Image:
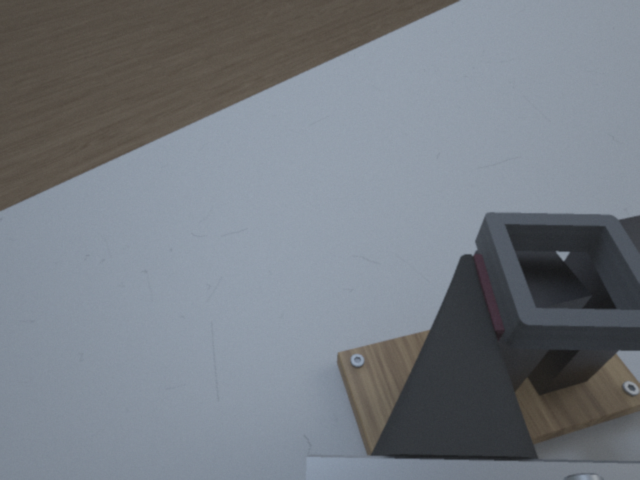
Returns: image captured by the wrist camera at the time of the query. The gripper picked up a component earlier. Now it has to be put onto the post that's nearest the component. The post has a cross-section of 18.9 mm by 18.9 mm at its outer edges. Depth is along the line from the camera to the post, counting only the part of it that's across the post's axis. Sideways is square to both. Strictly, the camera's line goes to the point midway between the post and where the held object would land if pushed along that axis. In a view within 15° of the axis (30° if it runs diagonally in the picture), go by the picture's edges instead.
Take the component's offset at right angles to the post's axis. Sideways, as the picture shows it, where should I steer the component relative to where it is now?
Further left

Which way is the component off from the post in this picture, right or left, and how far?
Right, 6 mm

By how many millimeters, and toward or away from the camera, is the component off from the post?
5 mm toward the camera.

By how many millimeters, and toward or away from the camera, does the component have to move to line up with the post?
5 mm away from the camera.

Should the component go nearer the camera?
No

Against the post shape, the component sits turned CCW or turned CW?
CW
